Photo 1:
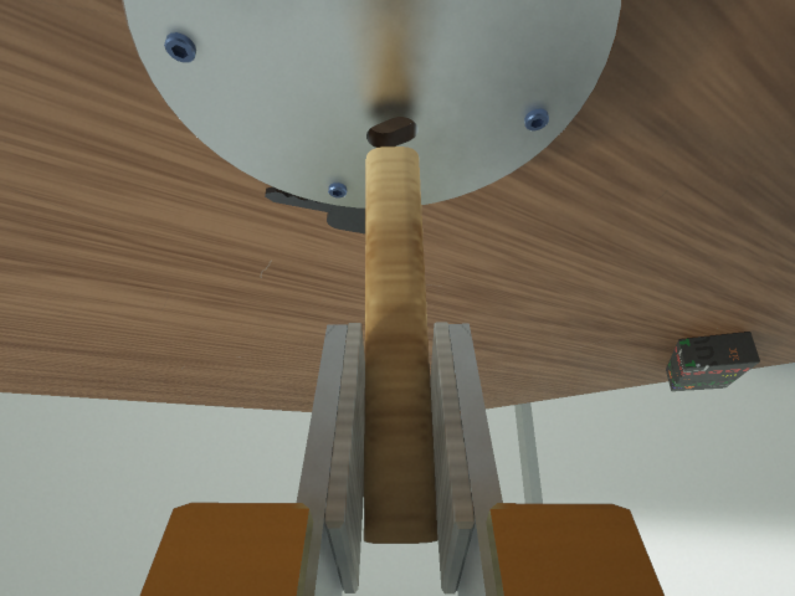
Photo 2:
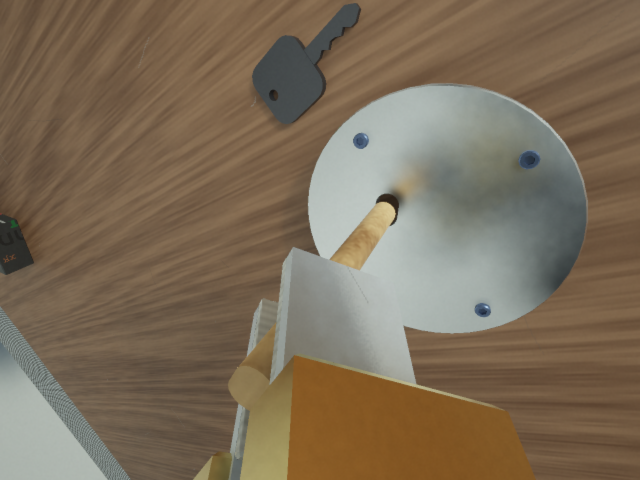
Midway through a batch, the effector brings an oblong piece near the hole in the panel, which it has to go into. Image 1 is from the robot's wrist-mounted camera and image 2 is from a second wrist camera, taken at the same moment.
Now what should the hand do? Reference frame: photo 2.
Turn the oblong piece 28 degrees anticlockwise, as seen from its back end. Then guide it straight in.
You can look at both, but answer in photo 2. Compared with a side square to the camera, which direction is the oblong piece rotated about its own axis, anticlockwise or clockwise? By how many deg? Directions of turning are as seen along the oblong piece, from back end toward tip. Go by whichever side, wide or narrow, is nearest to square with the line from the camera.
0 degrees
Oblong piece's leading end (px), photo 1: x=392, y=159
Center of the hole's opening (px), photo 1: x=391, y=133
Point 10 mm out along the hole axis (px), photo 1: x=392, y=173
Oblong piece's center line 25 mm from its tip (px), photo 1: x=395, y=269
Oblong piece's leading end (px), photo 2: x=380, y=217
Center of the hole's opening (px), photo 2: x=386, y=210
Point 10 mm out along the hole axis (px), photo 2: x=377, y=222
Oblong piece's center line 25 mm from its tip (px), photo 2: x=351, y=255
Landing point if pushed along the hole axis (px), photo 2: x=385, y=210
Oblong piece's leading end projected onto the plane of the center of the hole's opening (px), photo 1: x=392, y=134
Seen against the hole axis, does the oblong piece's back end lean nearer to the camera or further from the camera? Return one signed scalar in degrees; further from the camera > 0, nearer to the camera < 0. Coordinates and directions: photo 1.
0
